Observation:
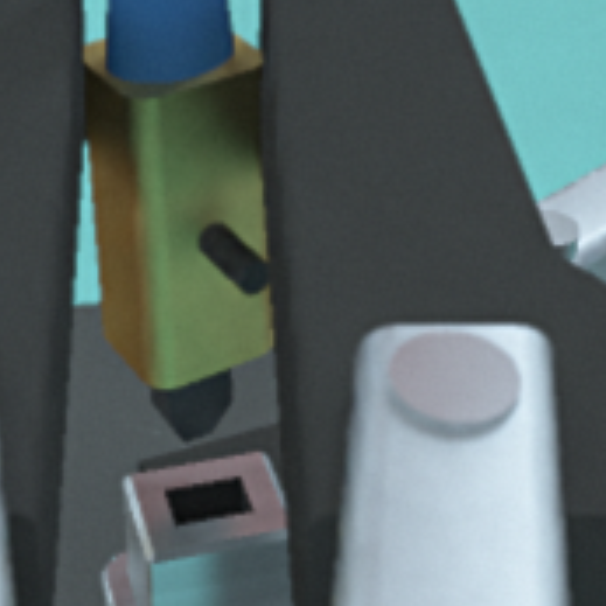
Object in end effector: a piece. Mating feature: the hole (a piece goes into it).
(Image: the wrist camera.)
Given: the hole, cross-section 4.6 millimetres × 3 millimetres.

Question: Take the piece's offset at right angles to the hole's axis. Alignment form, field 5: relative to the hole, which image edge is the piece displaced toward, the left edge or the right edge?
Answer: Left edge
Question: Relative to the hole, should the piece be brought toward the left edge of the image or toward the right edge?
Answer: It should be brought toward the right edge.
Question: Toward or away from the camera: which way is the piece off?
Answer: Away from the camera
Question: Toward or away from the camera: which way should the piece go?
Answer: Toward the camera
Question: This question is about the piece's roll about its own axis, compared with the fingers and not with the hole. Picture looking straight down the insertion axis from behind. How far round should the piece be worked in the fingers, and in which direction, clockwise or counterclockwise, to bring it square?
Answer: 28.3° clockwise
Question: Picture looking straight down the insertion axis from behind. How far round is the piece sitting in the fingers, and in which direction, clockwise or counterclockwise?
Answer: 28.3° counterclockwise
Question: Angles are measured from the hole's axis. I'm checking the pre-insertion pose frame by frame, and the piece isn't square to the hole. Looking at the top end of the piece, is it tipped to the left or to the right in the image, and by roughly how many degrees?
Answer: To the left, about 1.8°
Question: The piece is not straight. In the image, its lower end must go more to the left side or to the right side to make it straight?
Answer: left
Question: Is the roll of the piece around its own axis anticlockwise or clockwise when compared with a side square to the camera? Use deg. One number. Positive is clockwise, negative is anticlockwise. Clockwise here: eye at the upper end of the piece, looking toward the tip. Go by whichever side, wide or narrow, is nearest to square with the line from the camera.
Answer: -26.7
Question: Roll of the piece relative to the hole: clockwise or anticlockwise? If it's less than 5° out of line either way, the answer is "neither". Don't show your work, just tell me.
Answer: Anticlockwise
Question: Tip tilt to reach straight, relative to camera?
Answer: 3.5° away from the camera.
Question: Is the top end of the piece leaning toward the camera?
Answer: No
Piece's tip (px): (193, 433)
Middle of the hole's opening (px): (208, 500)
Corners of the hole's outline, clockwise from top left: (163, 489), (240, 475), (254, 512), (175, 526)
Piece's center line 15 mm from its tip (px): (180, 212)
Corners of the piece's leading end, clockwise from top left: (175, 433), (202, 422), (212, 433), (184, 443)
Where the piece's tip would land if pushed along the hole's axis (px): (194, 468)
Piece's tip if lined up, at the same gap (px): (207, 465)
